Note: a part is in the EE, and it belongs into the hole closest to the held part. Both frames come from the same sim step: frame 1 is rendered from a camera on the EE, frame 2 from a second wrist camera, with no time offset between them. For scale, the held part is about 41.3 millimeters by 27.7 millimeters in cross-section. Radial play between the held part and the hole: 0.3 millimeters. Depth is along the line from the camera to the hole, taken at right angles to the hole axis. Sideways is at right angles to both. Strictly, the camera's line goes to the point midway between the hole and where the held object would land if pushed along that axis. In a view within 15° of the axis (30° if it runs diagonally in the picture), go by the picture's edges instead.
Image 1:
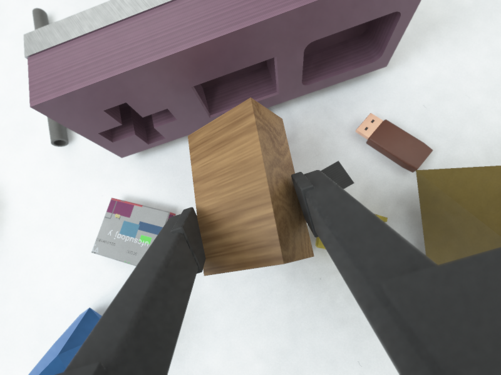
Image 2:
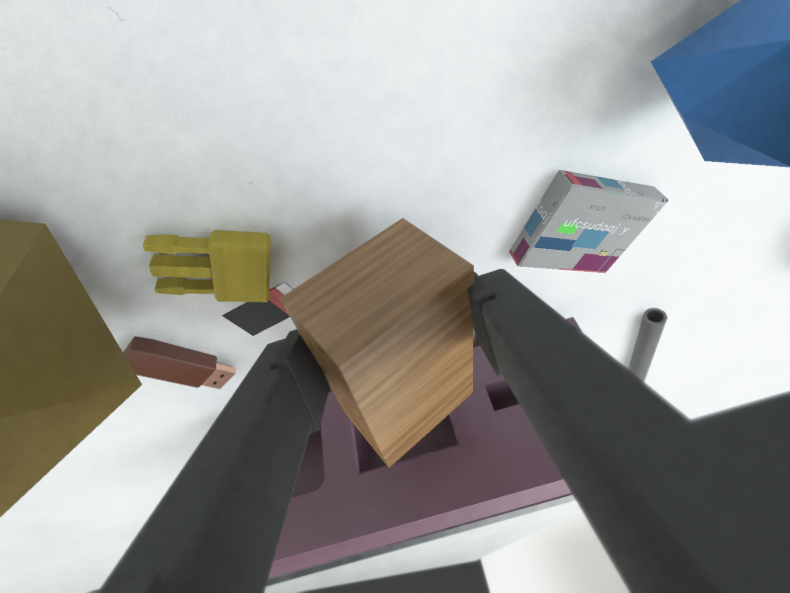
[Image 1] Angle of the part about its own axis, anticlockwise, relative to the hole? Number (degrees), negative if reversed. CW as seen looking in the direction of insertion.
28.2
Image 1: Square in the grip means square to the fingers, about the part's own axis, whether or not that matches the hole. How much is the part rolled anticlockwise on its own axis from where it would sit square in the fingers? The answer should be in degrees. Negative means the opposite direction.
28.2
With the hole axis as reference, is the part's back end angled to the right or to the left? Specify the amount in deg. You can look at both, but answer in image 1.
6.5° left
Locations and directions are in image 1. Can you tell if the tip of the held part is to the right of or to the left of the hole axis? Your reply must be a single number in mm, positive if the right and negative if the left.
-8.0
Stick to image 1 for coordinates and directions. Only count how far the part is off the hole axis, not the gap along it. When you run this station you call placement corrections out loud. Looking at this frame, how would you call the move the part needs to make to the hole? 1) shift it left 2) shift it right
2
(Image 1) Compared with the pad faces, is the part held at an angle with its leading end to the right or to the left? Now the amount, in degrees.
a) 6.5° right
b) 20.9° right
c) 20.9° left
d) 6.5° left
a
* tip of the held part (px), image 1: (235, 127)
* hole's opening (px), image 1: (239, 90)
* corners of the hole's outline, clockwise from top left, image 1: (193, 87), (274, 58), (277, 93), (210, 116)
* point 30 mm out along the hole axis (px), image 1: (255, 138)
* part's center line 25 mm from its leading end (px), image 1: (242, 172)
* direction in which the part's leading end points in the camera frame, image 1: [-0.17, -0.95, 0.26]
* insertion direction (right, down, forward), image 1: [-0.28, -0.92, 0.27]
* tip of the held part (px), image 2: (408, 402)
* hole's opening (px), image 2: (400, 424)
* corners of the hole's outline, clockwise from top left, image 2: (350, 408), (439, 381), (457, 443), (358, 472)
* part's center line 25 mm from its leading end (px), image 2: (399, 370)
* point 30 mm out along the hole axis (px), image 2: (381, 395)
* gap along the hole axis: 20.9 mm
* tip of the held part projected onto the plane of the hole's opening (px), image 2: (419, 422)
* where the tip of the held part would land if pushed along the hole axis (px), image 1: (224, 94)
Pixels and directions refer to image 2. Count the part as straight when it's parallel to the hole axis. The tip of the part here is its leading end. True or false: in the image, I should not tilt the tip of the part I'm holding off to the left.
True
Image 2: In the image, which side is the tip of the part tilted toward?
Left
